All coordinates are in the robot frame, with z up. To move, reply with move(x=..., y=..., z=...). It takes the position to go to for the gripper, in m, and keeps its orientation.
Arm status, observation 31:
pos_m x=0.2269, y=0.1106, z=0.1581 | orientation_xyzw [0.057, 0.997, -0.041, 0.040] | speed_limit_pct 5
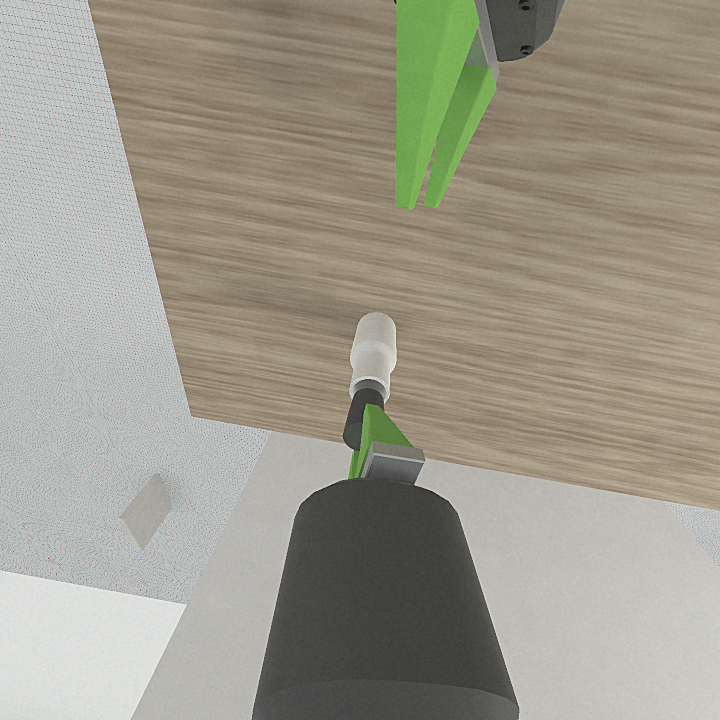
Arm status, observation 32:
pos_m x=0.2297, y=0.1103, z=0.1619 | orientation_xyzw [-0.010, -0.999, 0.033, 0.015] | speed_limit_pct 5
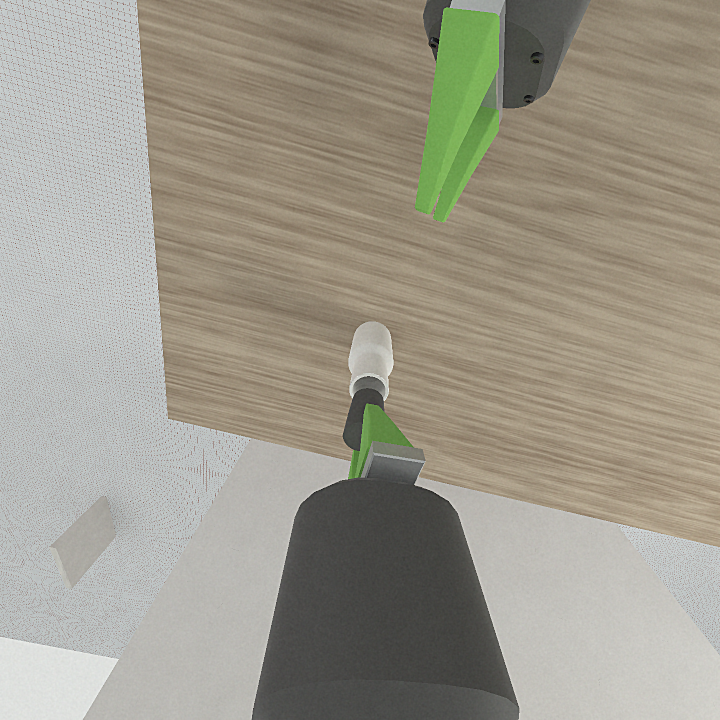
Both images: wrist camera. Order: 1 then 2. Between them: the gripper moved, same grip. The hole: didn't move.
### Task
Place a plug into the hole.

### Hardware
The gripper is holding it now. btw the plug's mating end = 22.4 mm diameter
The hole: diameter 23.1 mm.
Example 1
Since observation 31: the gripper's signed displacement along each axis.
x=0.0028, y=-0.0003, z=0.0038
